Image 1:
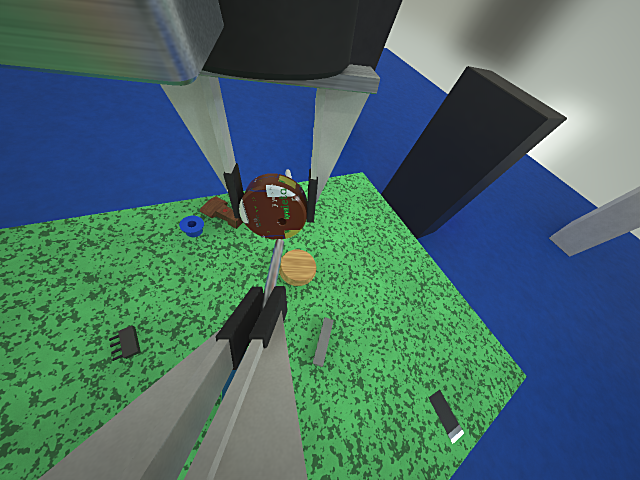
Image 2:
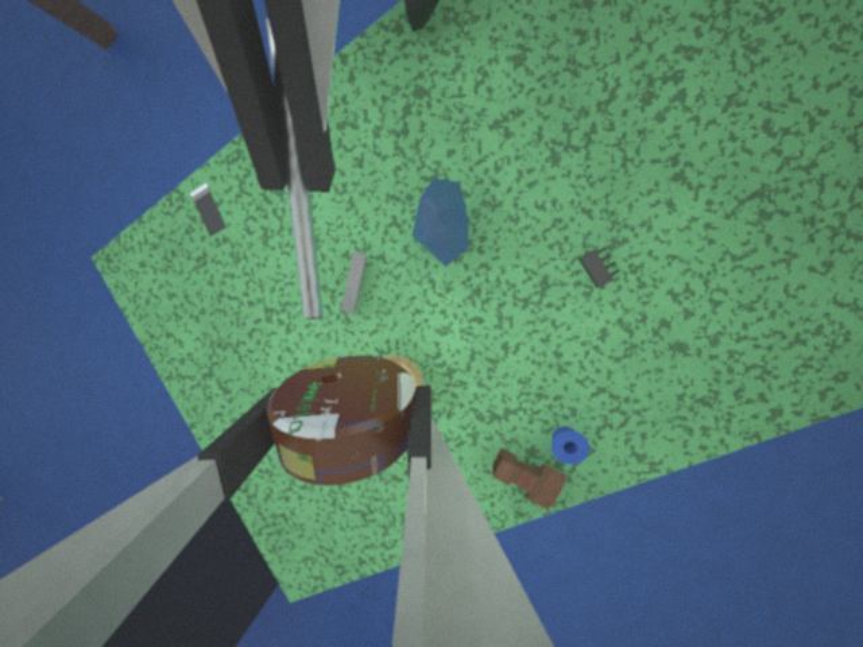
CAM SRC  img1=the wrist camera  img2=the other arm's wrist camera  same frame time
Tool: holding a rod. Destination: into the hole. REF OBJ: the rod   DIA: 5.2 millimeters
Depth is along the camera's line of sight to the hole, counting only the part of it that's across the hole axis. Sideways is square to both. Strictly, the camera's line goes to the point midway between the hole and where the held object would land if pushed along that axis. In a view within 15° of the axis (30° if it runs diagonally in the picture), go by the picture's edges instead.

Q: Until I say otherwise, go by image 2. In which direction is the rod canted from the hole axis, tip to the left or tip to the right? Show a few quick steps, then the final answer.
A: Tip at [314, 317]
30 mm back along its center line: [300, 205]
If it were straight, that would be at [296, 204]
The difference has a component of 4.4 px to the right
At about 4.3 px/mm, that's 4.4 / 4.3 = 1.0 mm
Its rear end leans asin(1.0 / 30) = 2° that way, so its tip points to the left
=> Left

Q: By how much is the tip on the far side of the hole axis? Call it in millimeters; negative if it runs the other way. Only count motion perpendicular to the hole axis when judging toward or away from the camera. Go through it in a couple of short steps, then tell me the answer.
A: Image 2: tip at [314, 317], hole at [330, 378]
Image 1: tip at [280, 241], hole at [282, 221]
Let g be the gap along the axis, d the offset away from image 2's camera, and s the offset to the right in image 2
s ≈ -2.0 mm
In image 2 it looks 17.8 mm out along the axis: 0.87 g + 0.49 d + 0.01 s = 17.8
In image 1 it looks 0.9 mm across the axis (right is positive): 0.53 d - 0.85 s = 0.9
Solving: g = 21.3 mm, d = -1.5 mm
=> -1.5
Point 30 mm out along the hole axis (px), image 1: [275, 254]
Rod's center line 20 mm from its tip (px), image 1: [274, 268]
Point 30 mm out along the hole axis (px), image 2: [317, 285]
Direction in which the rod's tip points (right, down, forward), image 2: [-0.02, 0.94, 0.33]
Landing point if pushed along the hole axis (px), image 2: [324, 381]
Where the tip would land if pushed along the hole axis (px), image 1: [284, 219]
